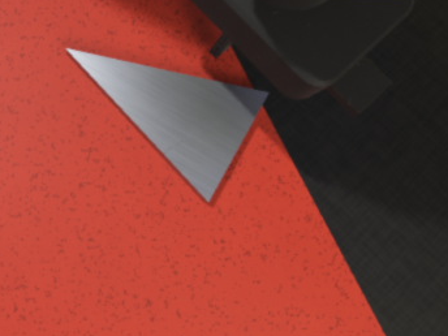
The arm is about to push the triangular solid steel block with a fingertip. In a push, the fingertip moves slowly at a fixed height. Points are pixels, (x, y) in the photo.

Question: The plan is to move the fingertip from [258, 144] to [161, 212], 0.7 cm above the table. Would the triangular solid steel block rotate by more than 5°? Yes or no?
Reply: Yes

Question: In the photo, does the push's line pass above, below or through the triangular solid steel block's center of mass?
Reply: Below it

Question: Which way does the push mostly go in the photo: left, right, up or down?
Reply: left
